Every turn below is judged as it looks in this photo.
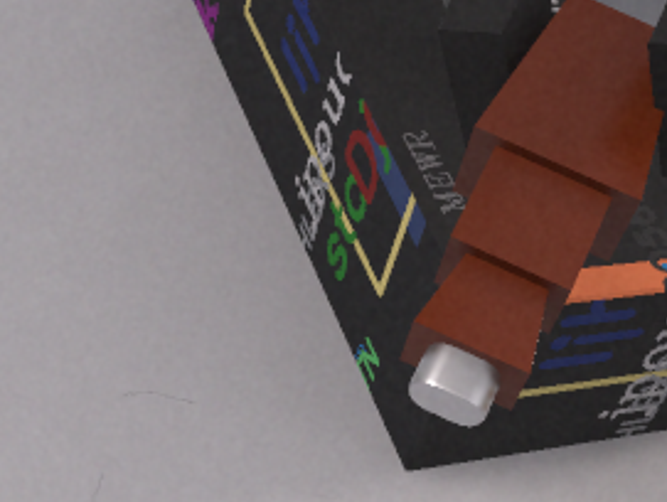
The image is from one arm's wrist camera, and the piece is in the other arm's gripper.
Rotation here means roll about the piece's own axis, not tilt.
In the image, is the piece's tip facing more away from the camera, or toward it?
toward
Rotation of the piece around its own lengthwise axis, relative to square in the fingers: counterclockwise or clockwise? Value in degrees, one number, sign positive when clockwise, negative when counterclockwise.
+25
